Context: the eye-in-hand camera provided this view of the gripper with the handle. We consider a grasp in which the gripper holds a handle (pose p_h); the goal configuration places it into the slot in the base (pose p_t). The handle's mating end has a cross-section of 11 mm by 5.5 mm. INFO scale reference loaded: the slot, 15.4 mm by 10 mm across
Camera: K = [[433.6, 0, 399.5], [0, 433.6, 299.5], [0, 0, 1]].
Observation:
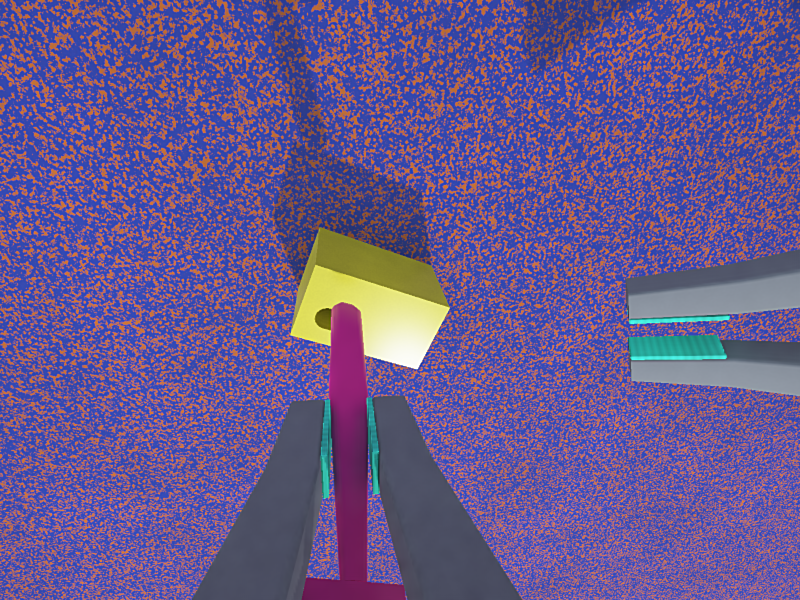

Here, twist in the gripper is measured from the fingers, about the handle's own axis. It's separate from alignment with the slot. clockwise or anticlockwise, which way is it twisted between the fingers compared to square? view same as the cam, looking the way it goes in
clockwise
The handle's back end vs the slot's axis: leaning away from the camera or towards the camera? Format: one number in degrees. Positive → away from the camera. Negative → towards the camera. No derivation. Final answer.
0
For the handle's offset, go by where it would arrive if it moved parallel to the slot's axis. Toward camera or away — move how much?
12.9 mm away from the camera.
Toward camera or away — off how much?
12.9 mm toward the camera.
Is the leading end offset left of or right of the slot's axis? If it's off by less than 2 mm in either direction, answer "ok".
right
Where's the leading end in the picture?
[346, 306]
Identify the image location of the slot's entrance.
[333, 320]
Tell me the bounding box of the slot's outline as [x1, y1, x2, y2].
[314, 308, 352, 332]
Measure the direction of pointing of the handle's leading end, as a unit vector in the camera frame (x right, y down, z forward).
[-0.12, -0.49, 0.86]
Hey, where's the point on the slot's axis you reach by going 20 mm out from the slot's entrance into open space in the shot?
[333, 349]
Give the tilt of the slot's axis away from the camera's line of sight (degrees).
32°
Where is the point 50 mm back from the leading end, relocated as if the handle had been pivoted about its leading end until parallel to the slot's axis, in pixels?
[348, 400]
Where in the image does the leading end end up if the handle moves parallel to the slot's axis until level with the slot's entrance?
[345, 292]
